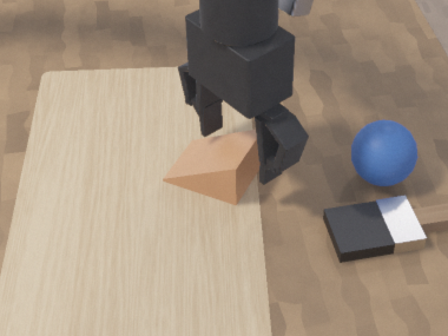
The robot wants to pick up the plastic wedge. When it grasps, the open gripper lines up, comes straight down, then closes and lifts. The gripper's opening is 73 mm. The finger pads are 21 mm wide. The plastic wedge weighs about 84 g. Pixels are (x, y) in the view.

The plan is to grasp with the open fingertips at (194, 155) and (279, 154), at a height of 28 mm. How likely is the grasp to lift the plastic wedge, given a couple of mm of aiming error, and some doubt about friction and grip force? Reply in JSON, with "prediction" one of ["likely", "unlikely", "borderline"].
{"prediction": "unlikely"}
